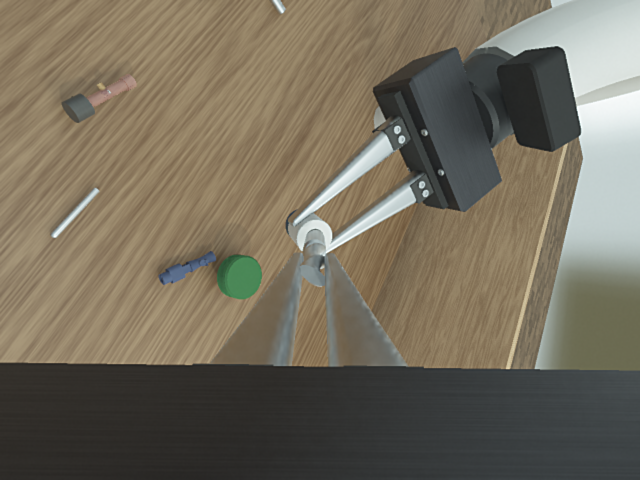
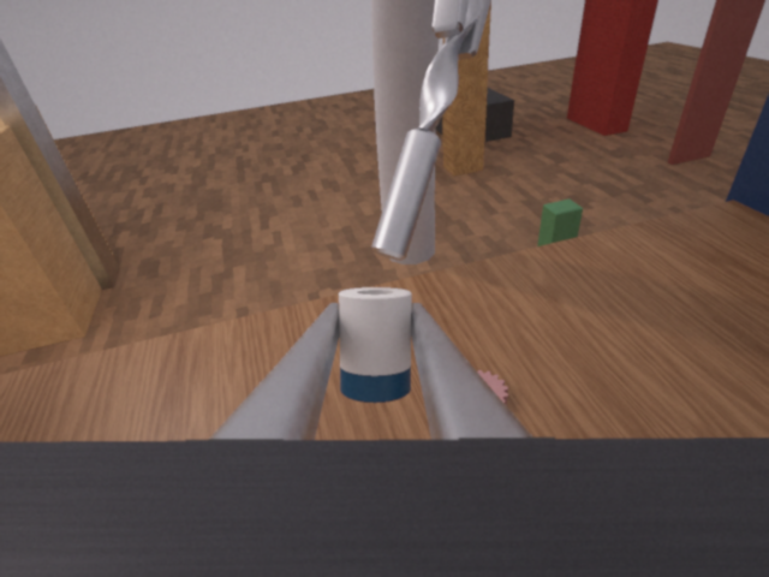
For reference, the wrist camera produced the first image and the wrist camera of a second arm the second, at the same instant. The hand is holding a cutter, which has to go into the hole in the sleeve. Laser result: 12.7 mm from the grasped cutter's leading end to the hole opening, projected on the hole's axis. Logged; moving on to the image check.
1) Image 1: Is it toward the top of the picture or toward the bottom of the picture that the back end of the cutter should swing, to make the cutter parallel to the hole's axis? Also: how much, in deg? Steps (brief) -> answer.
Leading end at [315, 239]
50 mm back along its center line: [314, 252]
If it were straight, that would be at [342, 266]
The difference has a component of 15.0 px toward the top of the picture
At about 1.74 px/mm, that's 15.0 / 1.74 = 8.6 mm
Its back end leans asin(8.6 / 50) = 10° that way, so its leading end points toward the bottom of the picture
Final answer: down, 10 degrees
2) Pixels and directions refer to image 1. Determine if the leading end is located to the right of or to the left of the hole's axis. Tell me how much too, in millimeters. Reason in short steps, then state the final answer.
Leading end at [315, 239], hole at [314, 237]
Gap along the axis ≈ 12.7 mm
Pushed straight in, it lands at [309, 234]
Its miss has a component of 5.1 px to the left
Scale that way ≈ 1.39 px/mm
Offset = 5.1 / 1.39 = 3.7 mm
Final answer: left, 3.7 mm
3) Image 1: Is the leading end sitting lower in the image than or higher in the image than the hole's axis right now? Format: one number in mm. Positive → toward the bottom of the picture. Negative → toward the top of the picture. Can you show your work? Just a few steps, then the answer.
Leading end at [315, 239], hole at [314, 237]
Gap along the axis ≈ 12.7 mm
Pushed straight in, it lands at [309, 234]
Its miss has a component of 4.2 px toward the top of the picture
Scale that way ≈ 1.38 px/mm
Offset = 4.2 / 1.38 = 3.0 mm
Final answer: -3.0
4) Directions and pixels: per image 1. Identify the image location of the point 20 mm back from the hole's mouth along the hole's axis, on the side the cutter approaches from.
[323, 246]
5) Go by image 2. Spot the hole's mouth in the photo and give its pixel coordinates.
[375, 292]
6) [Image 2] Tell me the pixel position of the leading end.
[387, 256]
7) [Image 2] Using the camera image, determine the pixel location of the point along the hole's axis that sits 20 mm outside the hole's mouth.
[375, 235]
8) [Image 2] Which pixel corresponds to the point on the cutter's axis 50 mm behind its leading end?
[428, 124]
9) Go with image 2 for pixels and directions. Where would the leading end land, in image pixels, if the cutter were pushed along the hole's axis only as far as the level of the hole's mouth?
[387, 291]
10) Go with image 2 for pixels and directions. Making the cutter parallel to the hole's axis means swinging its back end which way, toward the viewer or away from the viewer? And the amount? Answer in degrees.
toward, 10 degrees
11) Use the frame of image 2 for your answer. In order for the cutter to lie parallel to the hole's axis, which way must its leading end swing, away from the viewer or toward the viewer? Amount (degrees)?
away, 10 degrees
